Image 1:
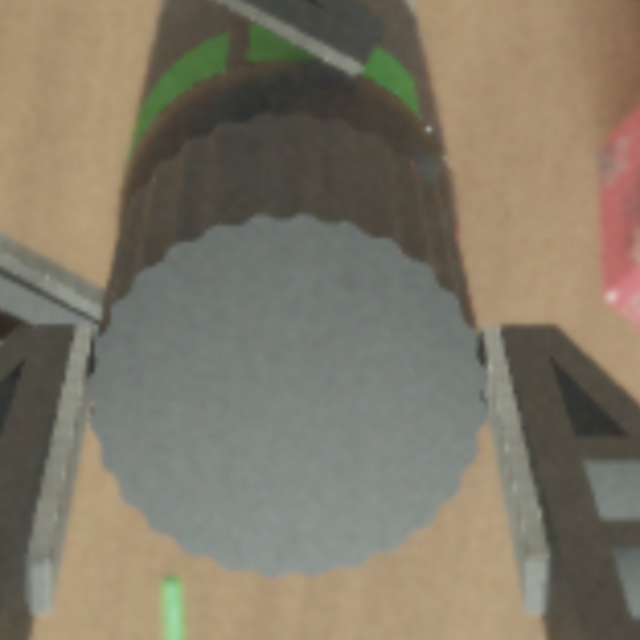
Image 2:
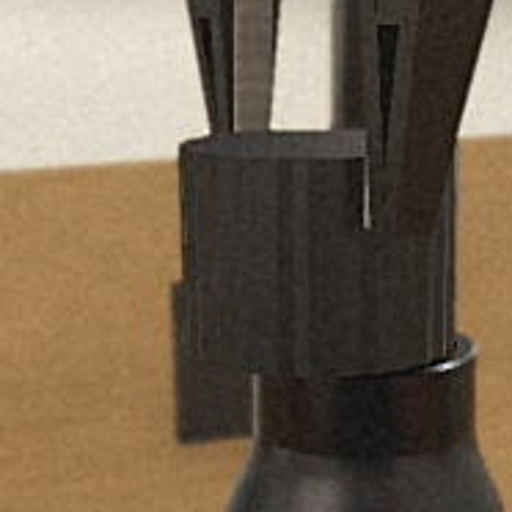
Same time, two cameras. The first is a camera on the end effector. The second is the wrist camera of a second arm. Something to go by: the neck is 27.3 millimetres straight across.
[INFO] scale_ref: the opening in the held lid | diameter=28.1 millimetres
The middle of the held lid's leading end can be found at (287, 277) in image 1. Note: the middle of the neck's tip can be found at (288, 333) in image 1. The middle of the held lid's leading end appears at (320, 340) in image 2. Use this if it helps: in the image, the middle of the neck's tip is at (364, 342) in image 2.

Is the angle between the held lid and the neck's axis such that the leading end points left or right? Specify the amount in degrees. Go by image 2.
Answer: 0°
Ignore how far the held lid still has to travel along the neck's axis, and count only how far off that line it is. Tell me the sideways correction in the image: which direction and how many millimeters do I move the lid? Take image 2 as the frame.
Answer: Right, 5 mm
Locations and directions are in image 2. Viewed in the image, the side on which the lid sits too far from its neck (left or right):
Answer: Left
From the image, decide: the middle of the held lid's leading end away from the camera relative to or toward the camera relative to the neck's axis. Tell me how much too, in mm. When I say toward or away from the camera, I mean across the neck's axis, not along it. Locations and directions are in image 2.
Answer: toward, 3 mm
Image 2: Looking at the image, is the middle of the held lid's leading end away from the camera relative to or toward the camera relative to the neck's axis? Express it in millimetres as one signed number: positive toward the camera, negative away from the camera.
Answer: 3
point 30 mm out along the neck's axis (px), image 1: (288, 505)
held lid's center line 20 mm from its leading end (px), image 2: (318, 172)
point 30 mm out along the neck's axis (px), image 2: (364, 92)
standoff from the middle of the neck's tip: 1 mm
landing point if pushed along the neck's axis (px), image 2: (320, 349)
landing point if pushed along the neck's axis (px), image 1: (287, 272)
